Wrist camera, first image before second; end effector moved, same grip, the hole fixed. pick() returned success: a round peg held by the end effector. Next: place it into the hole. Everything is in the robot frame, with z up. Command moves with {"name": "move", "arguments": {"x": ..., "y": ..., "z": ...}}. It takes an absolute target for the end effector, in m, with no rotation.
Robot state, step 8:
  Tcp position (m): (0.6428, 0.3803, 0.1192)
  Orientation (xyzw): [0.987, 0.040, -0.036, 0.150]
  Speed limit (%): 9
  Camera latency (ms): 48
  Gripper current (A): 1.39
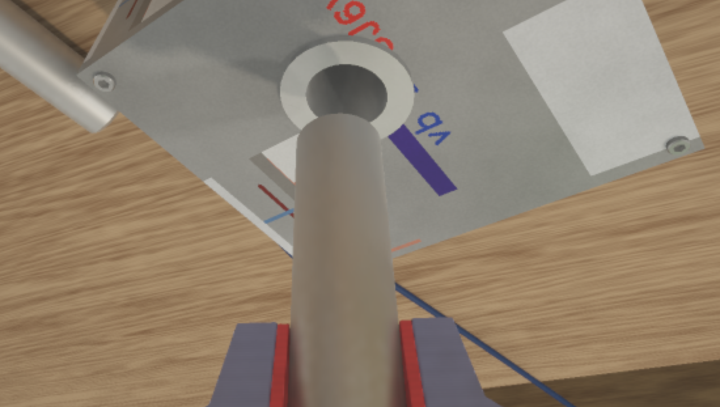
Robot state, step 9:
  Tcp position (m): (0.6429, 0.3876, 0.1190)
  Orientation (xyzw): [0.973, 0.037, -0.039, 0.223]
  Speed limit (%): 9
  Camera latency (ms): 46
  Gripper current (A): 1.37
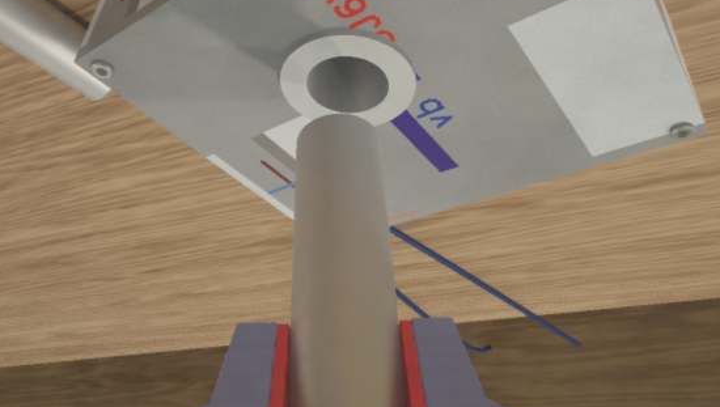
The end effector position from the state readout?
(0.6429, 0.3876, 0.1190)
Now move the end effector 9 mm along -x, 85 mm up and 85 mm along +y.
{"name": "move", "arguments": {"x": 0.6339, "y": 0.4726, "z": 0.2040}}
